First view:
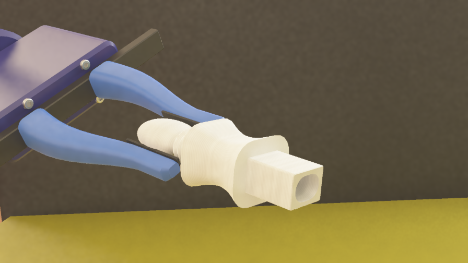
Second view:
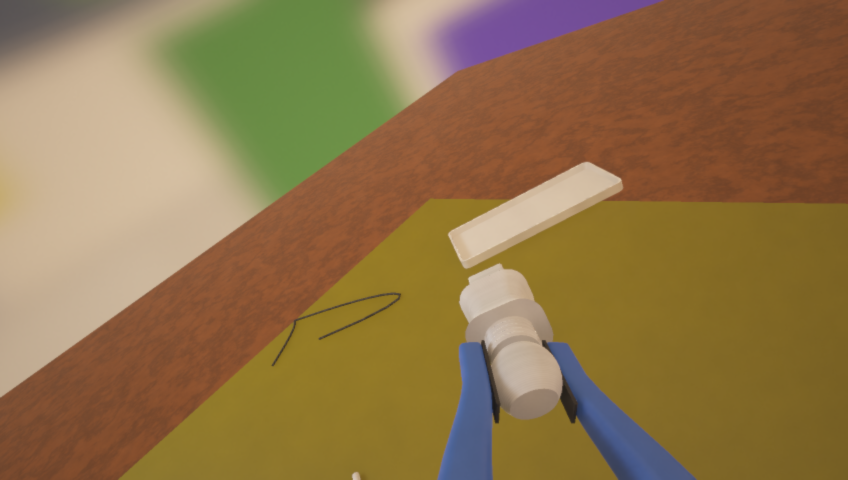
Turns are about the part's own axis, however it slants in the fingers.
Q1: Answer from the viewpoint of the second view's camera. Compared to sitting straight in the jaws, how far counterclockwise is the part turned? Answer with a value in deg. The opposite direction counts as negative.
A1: 27
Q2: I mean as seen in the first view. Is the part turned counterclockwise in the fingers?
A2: no
